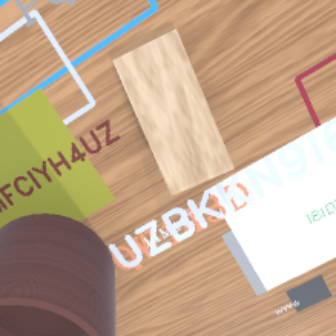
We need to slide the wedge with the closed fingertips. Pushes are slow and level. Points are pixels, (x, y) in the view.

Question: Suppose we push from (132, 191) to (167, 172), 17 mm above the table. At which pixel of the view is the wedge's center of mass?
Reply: (179, 129)

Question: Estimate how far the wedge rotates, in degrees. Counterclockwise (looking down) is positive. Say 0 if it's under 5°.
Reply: 10
